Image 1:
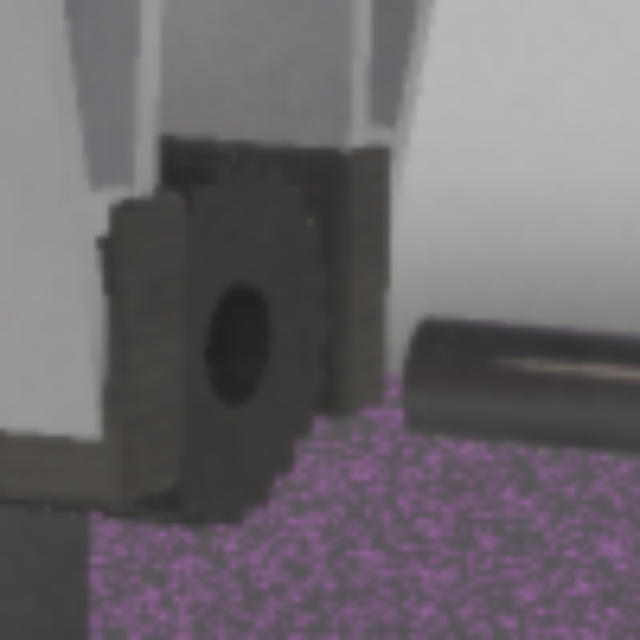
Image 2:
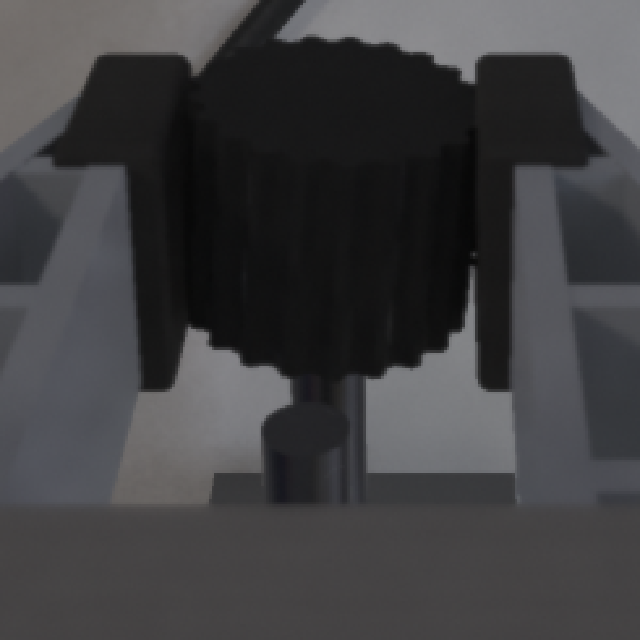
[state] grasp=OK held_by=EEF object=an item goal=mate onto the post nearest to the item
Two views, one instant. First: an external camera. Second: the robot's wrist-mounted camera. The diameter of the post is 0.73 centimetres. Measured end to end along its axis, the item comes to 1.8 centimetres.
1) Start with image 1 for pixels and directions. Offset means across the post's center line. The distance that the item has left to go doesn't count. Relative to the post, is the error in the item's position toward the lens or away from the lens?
Away from the lens
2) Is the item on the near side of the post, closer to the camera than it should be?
No
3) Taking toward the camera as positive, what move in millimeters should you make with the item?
1.7 mm
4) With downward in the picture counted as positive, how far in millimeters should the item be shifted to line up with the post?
+1.0 mm
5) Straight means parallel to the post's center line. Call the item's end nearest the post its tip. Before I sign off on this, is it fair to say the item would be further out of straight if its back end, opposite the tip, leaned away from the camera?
Yes
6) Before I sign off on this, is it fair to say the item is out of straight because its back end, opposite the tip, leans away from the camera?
Yes
